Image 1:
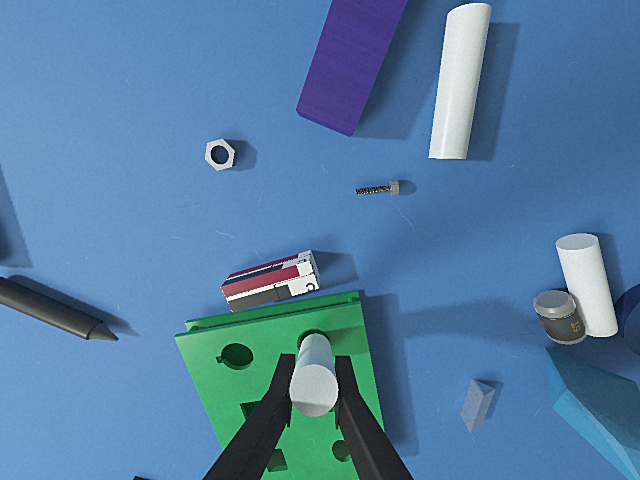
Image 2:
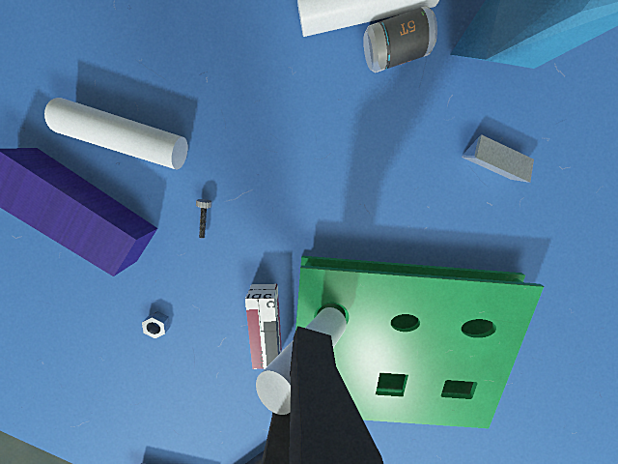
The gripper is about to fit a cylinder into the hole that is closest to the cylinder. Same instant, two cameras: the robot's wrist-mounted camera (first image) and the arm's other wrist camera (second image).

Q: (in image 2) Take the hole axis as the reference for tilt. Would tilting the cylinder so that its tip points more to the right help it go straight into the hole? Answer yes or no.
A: no
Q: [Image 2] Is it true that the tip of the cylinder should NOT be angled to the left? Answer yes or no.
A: no
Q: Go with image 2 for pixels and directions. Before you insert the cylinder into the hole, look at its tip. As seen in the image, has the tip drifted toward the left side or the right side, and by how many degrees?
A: The right side, 24 degrees
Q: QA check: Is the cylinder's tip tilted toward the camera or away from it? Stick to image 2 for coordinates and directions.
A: The tip is tilted 12° away from the camera.
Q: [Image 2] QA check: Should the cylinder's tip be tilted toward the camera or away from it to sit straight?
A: The tip should be tilted 12° toward the camera.
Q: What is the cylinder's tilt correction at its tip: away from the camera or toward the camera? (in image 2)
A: The tip needs 12° toward the camera.
